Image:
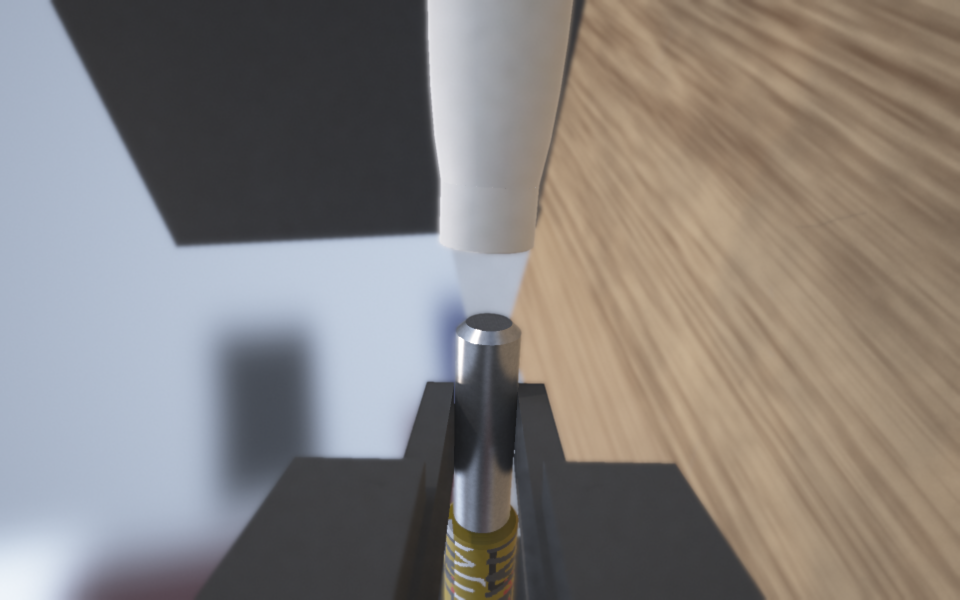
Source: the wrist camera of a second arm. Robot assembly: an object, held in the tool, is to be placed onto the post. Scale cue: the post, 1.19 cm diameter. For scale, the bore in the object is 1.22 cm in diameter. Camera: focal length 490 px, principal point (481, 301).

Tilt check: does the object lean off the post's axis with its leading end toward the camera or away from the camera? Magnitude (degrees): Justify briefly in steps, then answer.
If it were straight, the object would be seen about 76° from end-on
It's seen about 79° from end-on
Its tail end leans 79 - 76 = 3° away from the camera, so its leading end points toward the camera
=> Toward, 3 degrees

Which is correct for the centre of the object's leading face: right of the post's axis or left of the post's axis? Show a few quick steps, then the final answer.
Leading end at (486, 244), post at (489, 321)
Gap along the axis ≈ 12.7 mm
Pushed straight on, it lands at (484, 309)
Its miss has a component of 5.0 px left
Scale that way ≈ 5.44 px/mm
Offset = 5.0 / 5.44 = 0.9 mm
=> Left

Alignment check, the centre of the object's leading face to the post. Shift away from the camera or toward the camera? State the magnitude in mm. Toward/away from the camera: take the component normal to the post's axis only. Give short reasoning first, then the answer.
Leading end at (486, 244), post at (489, 321)
Gap along the axis ≈ 12.7 mm
Pushed straight on, it lands at (484, 309)
Its miss has a component of 11.6 px away from the camera
Scale that way ≈ 2.1 px/mm
Offset = 11.6 / 2.1 = 5.5 mm
=> Toward, 5.5 mm

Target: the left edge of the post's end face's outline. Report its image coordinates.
(465, 320)

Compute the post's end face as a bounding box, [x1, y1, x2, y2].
[465, 312, 512, 331]

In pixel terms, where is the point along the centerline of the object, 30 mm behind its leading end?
(496, 60)

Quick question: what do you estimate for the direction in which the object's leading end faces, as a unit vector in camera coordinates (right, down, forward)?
[-0.05, 0.95, 0.31]

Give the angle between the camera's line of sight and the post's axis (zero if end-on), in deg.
67 degrees
